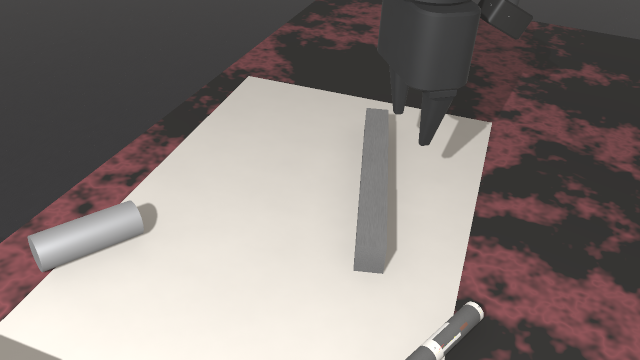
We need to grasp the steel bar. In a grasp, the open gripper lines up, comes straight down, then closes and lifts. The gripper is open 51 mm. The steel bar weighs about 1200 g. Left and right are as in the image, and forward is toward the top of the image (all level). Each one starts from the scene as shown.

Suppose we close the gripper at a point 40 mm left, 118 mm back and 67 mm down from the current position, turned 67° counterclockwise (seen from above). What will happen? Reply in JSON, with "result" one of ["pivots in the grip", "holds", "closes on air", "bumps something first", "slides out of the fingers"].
{"result": "closes on air"}

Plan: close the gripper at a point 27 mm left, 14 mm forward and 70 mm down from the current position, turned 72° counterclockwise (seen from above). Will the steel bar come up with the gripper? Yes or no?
Yes

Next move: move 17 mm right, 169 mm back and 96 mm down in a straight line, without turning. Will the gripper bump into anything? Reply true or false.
true
